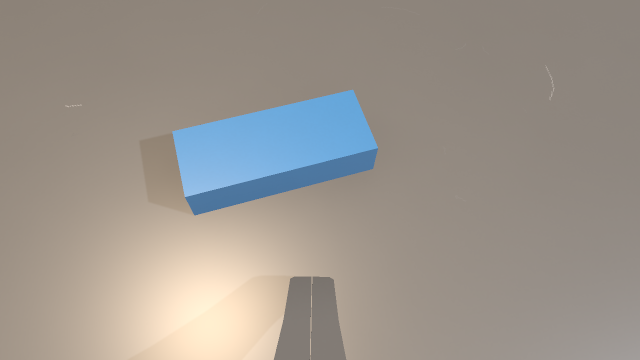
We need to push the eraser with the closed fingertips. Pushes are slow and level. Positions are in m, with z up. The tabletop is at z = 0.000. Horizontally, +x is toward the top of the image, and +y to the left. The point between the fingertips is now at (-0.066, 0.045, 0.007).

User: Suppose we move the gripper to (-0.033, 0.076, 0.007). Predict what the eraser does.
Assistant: It slides, and turns clockwise by about 15° (seen from above).

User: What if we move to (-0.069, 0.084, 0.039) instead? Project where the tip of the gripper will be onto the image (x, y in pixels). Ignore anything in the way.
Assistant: (122, 253)

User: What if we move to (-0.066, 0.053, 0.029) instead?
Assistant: (279, 254)
